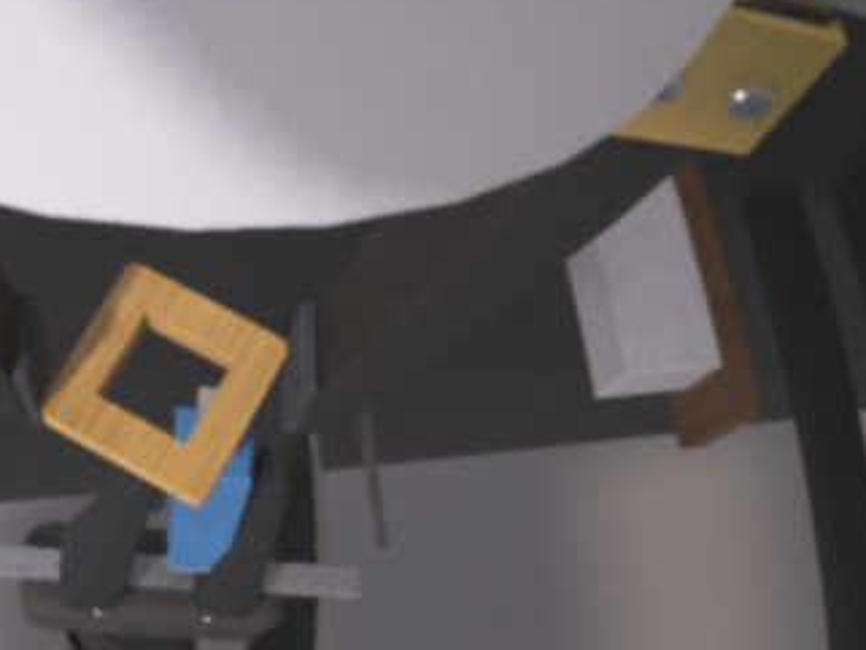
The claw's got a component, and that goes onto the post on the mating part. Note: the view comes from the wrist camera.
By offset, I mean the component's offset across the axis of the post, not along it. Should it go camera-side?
Yes.
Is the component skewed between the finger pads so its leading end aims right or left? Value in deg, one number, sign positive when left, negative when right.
0
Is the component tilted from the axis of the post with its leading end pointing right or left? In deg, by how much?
left, 1 degree
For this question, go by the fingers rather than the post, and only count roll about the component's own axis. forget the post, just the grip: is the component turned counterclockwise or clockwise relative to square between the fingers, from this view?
clockwise
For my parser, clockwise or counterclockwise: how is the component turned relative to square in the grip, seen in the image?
clockwise
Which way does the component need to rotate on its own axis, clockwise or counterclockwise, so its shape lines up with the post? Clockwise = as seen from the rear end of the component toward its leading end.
counterclockwise
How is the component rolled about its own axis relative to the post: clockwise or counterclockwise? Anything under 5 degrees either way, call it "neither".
clockwise
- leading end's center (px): (165, 388)
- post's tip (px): (220, 407)
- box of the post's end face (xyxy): [198, 387, 241, 428]
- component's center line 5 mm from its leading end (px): (165, 379)
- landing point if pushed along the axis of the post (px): (165, 394)
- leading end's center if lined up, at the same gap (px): (221, 402)
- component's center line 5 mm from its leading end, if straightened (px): (165, 377)
